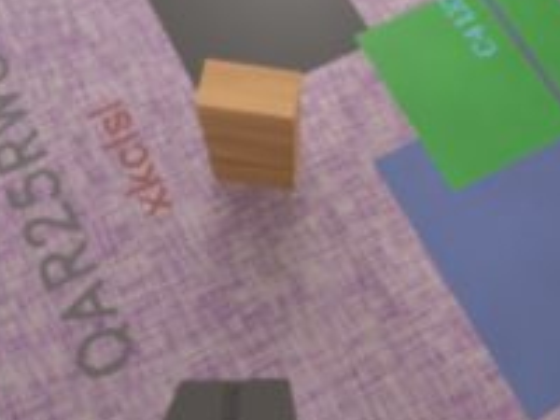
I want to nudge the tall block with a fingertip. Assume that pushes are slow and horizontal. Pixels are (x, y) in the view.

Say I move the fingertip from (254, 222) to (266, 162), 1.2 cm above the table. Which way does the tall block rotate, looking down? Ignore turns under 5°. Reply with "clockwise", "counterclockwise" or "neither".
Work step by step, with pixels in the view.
In the view, it goes mostly up.
The center of mass is at (253, 130). Projected to the push's height, it's at (256, 153).
The push's line passes right of the center of mass.
Pushing up, right of the center of mass, turns it counterclockwise.
Answer: counterclockwise
